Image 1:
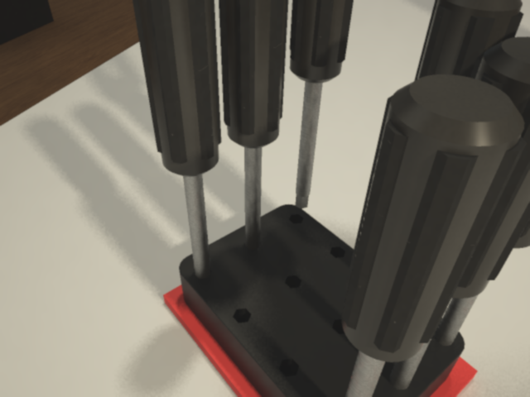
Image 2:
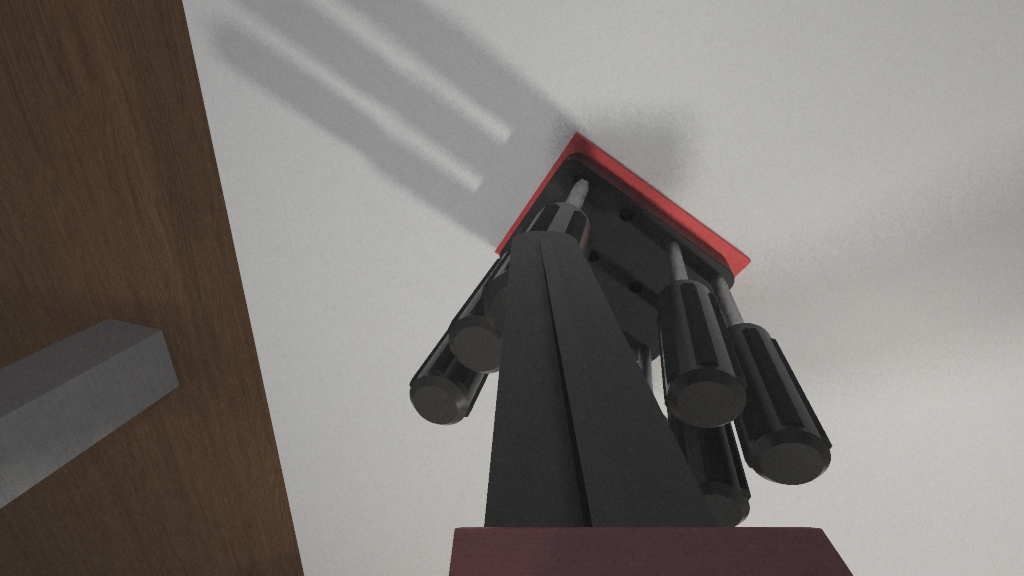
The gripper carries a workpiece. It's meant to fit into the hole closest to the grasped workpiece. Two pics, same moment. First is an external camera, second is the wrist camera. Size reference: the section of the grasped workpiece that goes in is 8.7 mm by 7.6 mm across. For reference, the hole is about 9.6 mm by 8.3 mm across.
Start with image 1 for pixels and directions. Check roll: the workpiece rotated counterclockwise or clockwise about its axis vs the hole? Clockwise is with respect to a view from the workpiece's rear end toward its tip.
counterclockwise
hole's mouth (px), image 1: (296, 218)
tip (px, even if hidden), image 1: (301, 204)
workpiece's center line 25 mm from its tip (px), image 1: (304, 172)
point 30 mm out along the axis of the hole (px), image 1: (299, 181)
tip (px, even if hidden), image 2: (582, 185)
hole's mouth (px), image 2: (580, 181)
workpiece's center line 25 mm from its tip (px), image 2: (577, 195)
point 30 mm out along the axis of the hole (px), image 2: (574, 192)
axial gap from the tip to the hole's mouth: 12.5 mm
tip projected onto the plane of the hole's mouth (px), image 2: (584, 181)
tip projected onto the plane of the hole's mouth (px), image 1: (300, 219)

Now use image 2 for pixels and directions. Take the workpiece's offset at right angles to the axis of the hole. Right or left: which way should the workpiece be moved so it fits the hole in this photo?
left
